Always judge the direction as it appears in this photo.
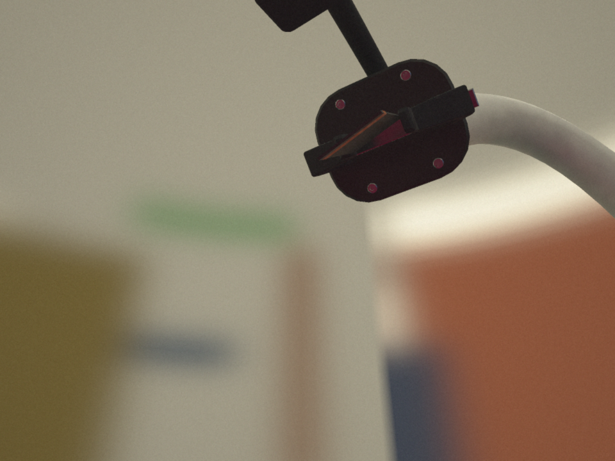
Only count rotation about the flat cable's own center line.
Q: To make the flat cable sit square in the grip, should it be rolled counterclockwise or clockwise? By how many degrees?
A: clockwise, 14°
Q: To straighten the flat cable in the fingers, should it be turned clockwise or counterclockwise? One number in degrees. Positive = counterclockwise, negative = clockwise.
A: -14
